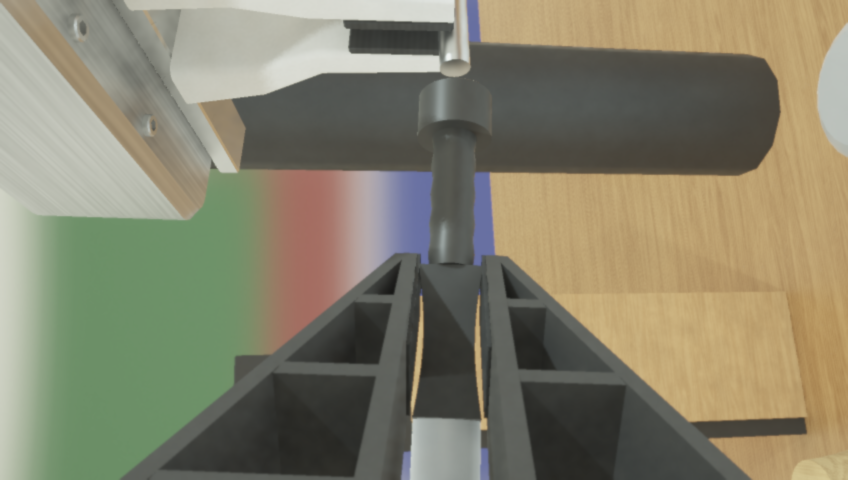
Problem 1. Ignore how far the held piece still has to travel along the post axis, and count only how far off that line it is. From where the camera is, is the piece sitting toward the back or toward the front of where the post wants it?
back
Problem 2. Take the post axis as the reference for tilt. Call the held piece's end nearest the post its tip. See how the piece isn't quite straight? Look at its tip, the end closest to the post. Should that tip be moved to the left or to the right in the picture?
Left
